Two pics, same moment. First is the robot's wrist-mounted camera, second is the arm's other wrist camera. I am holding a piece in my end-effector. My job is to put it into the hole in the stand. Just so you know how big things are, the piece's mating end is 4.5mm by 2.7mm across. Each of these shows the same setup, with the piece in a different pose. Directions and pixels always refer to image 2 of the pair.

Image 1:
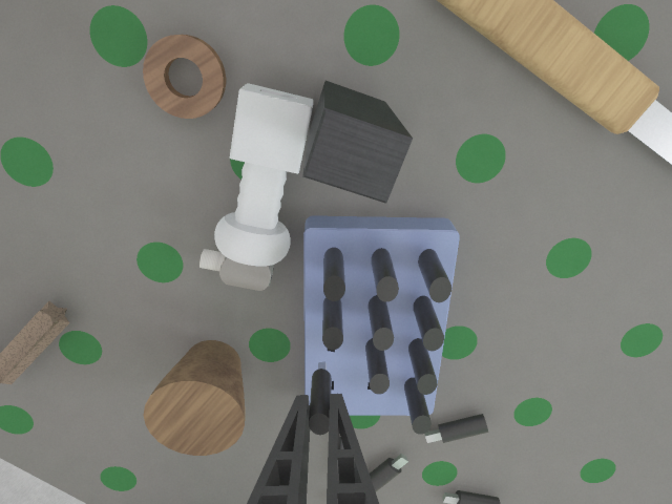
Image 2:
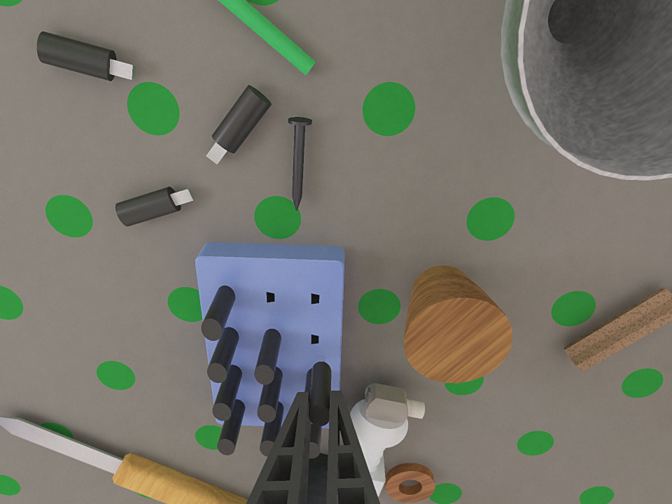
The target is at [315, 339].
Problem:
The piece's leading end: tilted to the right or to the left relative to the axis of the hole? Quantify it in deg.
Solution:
1 deg left
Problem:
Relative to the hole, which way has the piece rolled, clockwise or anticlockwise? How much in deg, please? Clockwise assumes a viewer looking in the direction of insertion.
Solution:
4 deg anticlockwise
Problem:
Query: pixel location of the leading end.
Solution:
[322, 359]

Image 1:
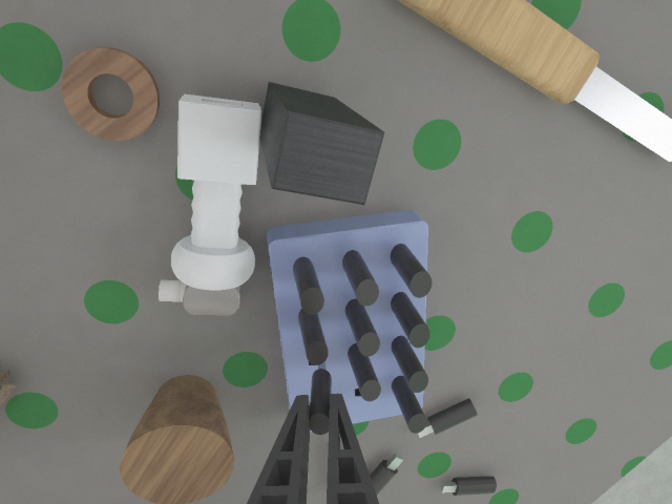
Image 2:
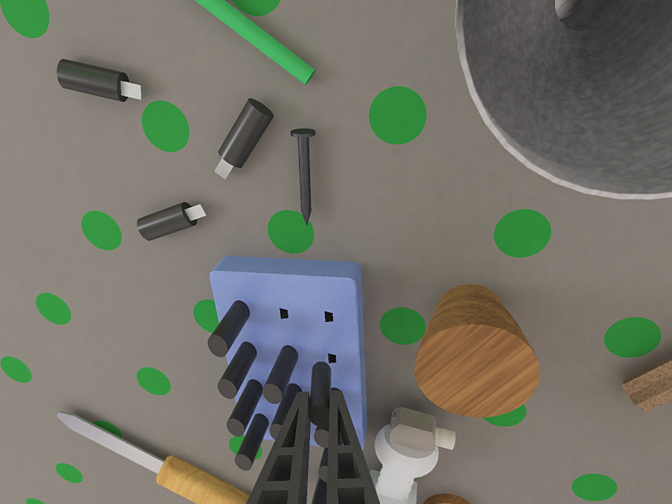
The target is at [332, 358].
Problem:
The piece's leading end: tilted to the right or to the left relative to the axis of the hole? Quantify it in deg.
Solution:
10 deg left
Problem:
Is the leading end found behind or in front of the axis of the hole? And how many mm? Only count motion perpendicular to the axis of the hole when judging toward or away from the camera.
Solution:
0.3 mm in front
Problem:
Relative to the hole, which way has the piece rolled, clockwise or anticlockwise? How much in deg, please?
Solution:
0 deg
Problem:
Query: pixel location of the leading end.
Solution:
[322, 359]

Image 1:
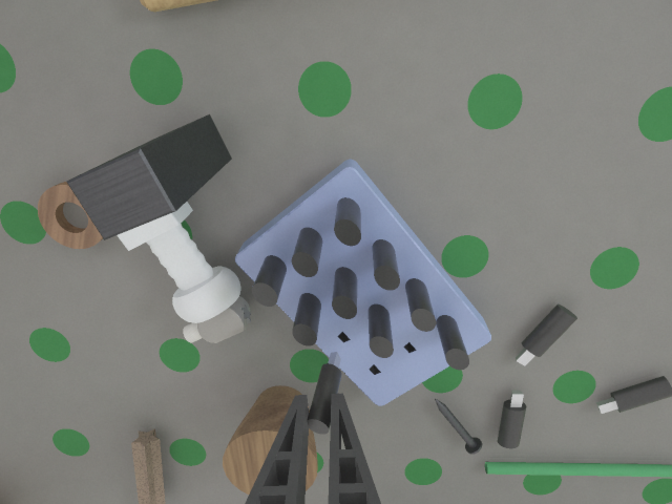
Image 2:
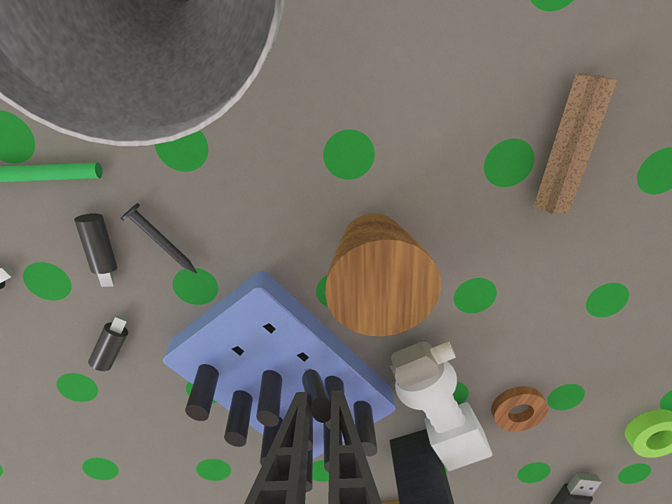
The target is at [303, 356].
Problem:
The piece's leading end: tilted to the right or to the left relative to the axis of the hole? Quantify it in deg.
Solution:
9 deg left
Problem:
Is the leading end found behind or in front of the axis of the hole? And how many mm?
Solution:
1.0 mm in front
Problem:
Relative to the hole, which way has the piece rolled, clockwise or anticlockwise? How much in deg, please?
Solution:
23 deg clockwise
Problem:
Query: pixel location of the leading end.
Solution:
[309, 372]

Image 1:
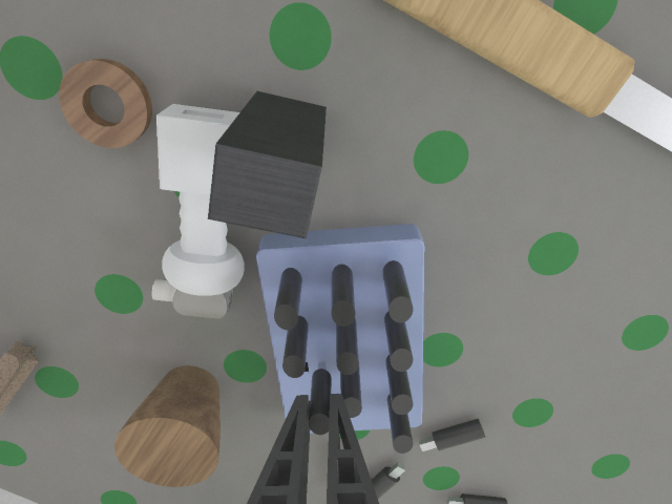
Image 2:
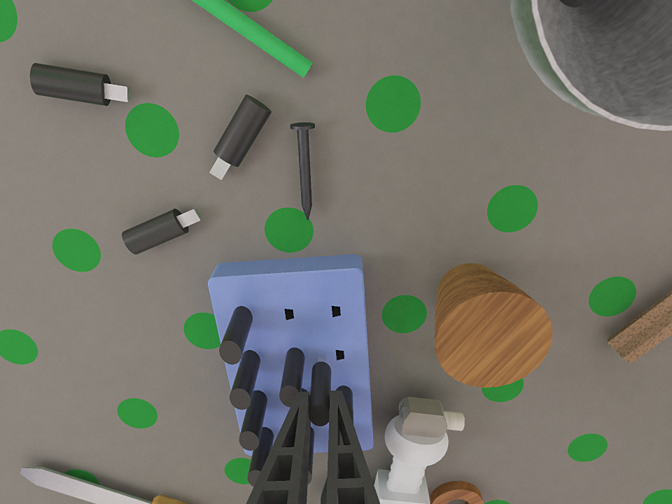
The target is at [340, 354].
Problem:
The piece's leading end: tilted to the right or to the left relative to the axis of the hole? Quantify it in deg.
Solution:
0 deg
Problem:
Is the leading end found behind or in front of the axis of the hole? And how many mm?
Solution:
1.5 mm behind
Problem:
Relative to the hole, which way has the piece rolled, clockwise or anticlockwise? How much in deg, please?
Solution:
1 deg clockwise
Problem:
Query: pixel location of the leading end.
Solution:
[322, 359]
